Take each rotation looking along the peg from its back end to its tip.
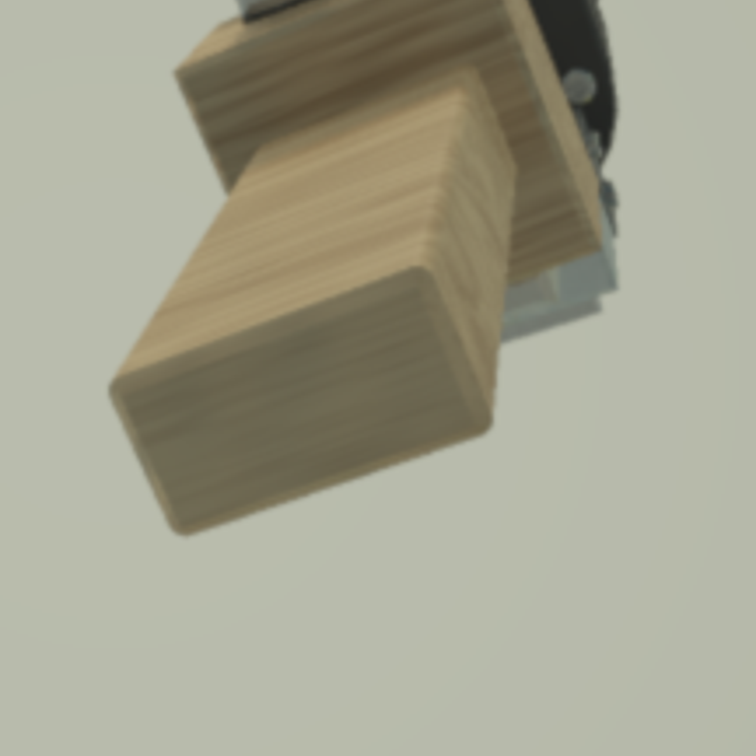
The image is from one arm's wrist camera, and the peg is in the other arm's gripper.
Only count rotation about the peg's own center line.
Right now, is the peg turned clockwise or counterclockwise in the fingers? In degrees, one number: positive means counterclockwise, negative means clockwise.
-2
